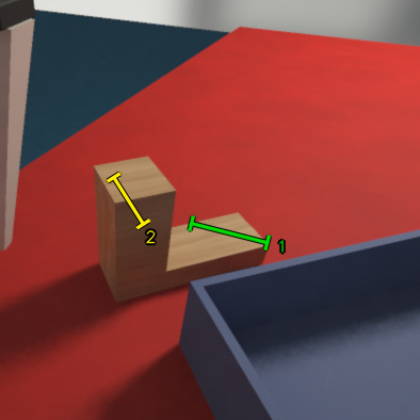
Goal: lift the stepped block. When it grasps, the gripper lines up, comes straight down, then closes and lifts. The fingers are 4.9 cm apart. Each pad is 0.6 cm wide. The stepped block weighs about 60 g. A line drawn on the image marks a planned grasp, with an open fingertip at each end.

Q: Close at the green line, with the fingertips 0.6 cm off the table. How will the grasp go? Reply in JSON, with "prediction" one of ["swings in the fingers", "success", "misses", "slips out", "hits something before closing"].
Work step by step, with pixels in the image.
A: Open fingertips: (191, 223) and (267, 242)
Way in: clear.
The fingers overlap it by 1.0 cm from their tips.
They meet a corner or a slope.
That's too steep for friction to hold.
Answer: {"prediction": "slips out"}
